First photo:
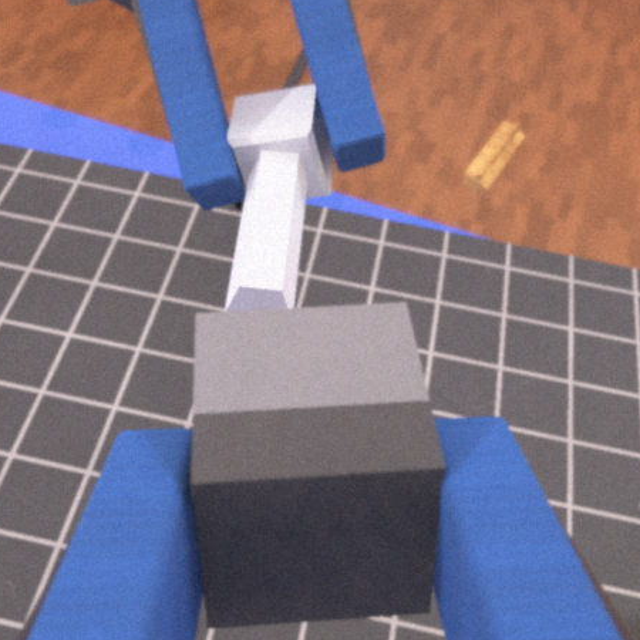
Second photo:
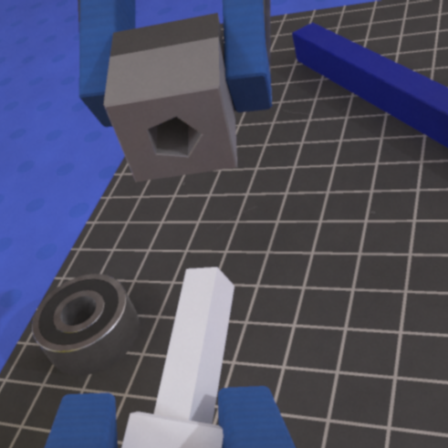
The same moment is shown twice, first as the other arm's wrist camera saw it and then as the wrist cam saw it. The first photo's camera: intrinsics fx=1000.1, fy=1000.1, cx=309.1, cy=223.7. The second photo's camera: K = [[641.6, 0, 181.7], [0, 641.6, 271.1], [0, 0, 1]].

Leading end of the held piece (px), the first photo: (259, 308)
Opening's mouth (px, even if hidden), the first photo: (302, 379)
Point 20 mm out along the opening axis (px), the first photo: (292, 278)
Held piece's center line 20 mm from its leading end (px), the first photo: (271, 223)
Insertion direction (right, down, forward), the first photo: [0.07, 0.58, -0.81]
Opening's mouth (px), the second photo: (173, 138)
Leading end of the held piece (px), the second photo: (207, 282)
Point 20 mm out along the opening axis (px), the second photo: (171, 208)
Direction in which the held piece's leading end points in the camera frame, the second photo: [0.18, -0.77, 0.62]
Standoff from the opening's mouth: 30 mm
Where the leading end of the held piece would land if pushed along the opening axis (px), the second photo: (206, 177)
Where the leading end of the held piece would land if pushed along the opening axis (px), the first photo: (266, 455)
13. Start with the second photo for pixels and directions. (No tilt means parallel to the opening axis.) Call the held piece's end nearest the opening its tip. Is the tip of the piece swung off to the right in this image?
Yes.
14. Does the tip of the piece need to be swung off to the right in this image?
No.
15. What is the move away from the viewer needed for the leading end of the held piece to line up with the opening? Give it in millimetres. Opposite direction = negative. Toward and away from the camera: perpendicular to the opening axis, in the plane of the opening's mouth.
-12
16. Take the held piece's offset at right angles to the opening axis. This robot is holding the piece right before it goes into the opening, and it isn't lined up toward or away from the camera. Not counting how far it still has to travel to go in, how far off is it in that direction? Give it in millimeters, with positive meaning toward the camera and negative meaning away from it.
-12 mm
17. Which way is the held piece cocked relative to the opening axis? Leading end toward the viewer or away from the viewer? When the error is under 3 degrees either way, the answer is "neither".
Away
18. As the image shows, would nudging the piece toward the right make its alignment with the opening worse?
Yes
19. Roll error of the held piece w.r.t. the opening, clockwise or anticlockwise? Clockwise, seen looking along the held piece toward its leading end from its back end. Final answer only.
Clockwise
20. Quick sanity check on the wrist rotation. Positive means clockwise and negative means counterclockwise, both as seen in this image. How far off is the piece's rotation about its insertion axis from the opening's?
13.0°
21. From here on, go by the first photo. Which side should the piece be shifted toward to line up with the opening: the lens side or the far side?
the lens side
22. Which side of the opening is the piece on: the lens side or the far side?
the far side
